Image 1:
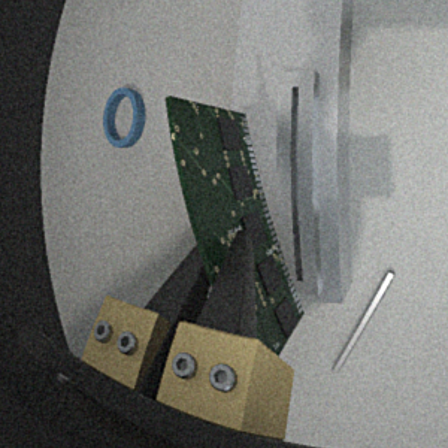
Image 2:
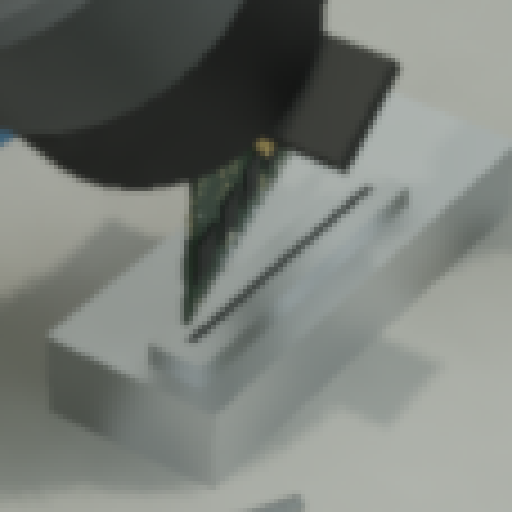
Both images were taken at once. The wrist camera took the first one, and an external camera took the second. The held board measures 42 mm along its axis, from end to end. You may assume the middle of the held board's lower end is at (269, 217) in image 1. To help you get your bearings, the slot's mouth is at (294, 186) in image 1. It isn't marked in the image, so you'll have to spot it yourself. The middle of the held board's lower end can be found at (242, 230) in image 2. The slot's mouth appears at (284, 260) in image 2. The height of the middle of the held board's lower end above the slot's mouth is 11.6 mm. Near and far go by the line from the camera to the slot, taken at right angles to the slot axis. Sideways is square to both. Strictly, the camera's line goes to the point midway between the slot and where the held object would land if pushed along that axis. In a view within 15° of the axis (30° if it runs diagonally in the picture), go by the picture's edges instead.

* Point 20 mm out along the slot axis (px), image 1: (271, 193)
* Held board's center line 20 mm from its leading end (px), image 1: (242, 231)
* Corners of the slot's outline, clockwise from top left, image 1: (292, 87), (299, 87), (303, 280), (296, 279)
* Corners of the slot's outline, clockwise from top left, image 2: (186, 338), (365, 184), (374, 188), (196, 343)
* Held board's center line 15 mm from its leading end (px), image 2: (246, 175)
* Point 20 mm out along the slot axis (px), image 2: (287, 187)
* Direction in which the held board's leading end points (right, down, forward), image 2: [-0.07, 0.74, 0.67]
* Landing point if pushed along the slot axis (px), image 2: (241, 272)
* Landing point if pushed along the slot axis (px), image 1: (282, 211)
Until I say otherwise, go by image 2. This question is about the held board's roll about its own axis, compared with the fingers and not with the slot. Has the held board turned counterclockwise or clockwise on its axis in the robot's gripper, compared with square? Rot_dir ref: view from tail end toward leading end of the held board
Counterclockwise
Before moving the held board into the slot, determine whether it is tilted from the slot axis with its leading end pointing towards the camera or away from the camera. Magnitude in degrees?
1° away
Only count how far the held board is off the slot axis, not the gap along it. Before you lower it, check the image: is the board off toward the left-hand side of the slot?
Yes
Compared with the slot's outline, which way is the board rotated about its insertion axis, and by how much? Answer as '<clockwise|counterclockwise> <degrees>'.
counterclockwise 15
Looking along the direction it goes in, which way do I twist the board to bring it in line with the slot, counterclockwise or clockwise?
Twist it 15° clockwise.
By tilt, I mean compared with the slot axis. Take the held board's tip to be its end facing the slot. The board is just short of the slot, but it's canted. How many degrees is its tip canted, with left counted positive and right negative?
+2°
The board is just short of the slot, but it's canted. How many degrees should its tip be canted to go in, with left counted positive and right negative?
-2°
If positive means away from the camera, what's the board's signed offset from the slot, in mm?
-4.9 mm
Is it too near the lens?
Yes
